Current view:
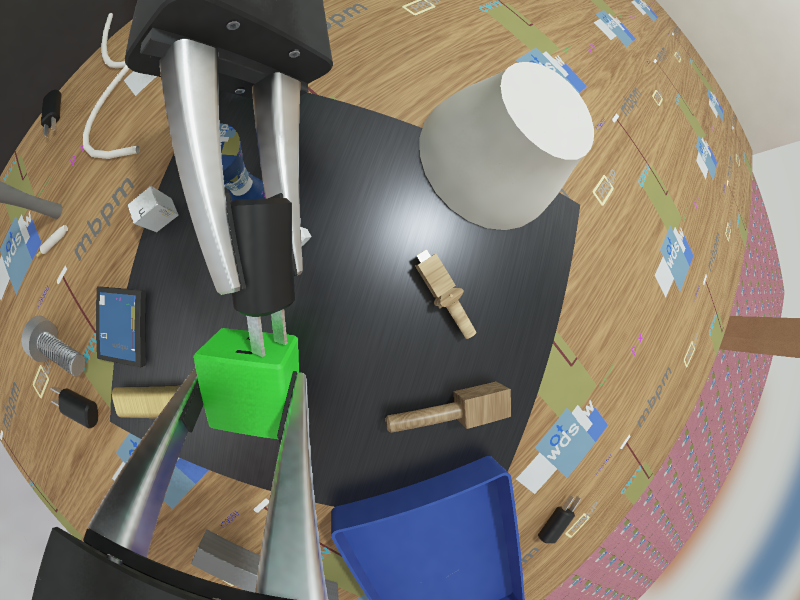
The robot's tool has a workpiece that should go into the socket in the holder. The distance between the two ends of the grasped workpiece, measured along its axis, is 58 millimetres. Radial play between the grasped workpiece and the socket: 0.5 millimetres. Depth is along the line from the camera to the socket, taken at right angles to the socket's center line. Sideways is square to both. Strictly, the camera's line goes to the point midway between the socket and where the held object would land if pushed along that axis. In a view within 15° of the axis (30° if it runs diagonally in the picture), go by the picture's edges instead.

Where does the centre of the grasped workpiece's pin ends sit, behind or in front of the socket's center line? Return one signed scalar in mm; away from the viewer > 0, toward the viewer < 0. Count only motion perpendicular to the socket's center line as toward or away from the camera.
-7.8

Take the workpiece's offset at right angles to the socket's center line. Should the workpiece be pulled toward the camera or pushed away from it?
pushed

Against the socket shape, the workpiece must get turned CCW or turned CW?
CCW

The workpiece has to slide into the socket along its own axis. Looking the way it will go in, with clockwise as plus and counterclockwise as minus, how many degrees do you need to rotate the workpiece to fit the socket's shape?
-28°

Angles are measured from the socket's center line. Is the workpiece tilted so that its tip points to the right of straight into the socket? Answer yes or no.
yes

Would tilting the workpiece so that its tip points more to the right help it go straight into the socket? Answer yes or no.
no
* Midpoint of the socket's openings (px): [249, 345]
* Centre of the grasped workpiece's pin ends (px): [270, 348]
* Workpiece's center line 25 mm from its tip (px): [263, 288]
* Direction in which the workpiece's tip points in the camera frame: [-0.03, 0.96, 0.28]
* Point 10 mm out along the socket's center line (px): [247, 323]
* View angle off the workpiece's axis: 64°
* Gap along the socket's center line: 1.6 mm
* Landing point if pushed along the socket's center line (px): [270, 352]
